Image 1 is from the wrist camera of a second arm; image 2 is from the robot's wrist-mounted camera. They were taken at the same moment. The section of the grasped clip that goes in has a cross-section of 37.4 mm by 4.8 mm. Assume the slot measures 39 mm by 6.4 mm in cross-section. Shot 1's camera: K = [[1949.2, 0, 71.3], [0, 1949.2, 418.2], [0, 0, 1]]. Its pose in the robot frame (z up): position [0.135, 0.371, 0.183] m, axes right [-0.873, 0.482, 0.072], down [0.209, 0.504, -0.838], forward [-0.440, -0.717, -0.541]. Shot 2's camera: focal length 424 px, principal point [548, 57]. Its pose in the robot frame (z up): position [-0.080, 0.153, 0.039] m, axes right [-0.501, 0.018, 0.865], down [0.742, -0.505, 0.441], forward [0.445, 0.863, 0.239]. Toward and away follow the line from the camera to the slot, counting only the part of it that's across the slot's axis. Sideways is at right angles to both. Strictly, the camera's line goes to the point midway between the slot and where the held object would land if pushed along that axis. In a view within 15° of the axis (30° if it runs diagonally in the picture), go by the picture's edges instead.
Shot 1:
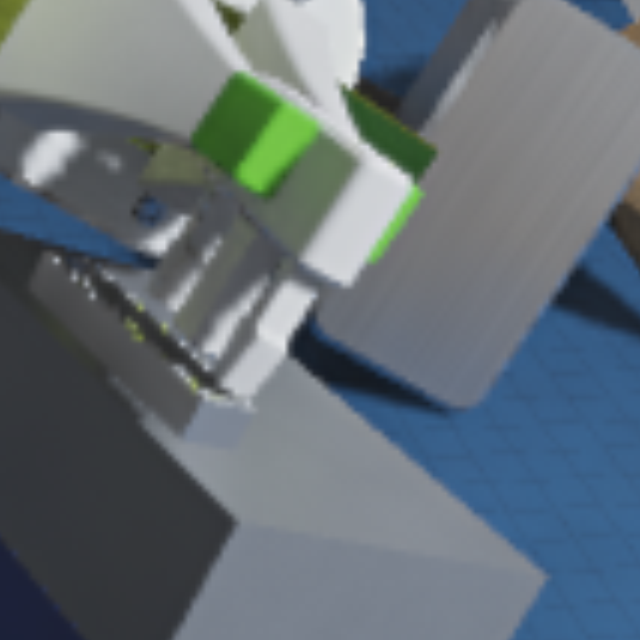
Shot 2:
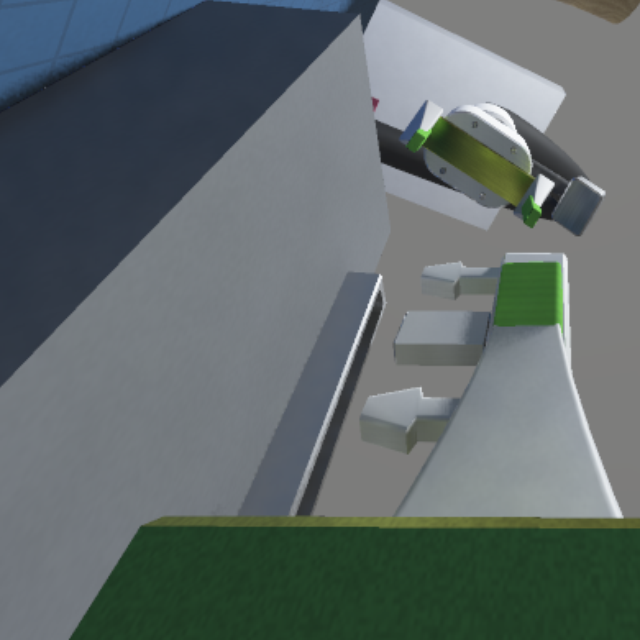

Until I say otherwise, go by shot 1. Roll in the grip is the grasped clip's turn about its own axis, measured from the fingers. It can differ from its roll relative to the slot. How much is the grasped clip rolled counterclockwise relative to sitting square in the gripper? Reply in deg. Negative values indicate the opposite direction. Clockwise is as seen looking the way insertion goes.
-13
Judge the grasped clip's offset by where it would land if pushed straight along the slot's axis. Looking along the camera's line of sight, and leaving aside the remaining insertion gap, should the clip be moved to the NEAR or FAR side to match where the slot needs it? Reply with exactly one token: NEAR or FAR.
FAR
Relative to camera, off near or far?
Near
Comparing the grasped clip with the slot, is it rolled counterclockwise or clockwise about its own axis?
clockwise
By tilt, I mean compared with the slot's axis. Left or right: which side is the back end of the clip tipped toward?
Right
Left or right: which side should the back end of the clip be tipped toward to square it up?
Left
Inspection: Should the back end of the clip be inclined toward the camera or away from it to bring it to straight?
The back end should be inclined 4° toward the camera.
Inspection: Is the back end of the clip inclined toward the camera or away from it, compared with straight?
The back end is inclined 4° away from the camera.
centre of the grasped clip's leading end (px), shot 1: [194, 341]
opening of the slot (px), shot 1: [146, 325]
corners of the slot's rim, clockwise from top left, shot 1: [60, 256], [94, 265], [241, 400], [206, 392]
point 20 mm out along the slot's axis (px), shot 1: [213, 194]
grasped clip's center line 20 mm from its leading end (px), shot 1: [277, 207]
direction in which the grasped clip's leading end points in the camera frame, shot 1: [-0.51, 0.83, 0.24]
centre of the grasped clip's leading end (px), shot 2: [400, 336]
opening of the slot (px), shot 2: [337, 420]
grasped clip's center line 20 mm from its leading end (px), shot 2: [504, 338]
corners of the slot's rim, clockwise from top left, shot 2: [380, 286], [383, 305], [268, 634], [255, 624]
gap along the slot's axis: 4.6 mm
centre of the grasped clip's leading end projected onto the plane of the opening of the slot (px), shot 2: [375, 335]
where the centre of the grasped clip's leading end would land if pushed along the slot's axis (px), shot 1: [178, 372]
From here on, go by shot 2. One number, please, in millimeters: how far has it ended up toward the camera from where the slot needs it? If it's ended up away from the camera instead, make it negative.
-9.9 mm
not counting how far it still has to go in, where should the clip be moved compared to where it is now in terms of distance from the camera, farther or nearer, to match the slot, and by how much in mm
nearer, 9.9 mm
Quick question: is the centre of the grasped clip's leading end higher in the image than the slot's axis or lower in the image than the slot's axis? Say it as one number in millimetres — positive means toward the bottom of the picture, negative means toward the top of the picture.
-11.9
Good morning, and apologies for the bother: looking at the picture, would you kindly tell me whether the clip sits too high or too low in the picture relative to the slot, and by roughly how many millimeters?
Too high, by 11.9 mm
